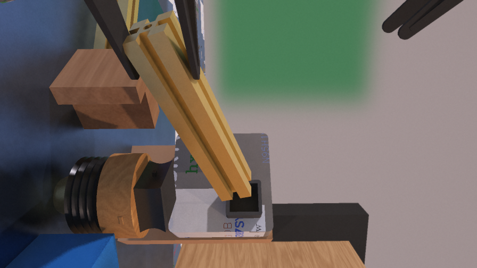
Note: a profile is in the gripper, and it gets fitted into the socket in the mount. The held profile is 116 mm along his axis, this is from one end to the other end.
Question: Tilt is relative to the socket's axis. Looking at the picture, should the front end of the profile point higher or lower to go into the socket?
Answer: higher
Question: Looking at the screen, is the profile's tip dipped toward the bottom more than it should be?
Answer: Yes
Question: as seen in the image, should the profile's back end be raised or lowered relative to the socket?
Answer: it should be lowered.
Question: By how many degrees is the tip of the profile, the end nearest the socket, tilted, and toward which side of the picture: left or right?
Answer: 19° to the right
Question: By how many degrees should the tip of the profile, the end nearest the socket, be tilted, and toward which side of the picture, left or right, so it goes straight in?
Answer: 19° to the left
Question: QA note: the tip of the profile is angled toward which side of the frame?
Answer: Right
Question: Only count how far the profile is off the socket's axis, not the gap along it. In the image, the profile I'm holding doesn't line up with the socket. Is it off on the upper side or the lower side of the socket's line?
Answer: upper
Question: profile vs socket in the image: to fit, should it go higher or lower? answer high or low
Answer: low
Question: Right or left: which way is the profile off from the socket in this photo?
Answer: It's off to the left.
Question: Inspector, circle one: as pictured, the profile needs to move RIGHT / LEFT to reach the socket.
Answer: Right
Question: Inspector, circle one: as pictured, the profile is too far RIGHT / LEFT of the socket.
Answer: Left
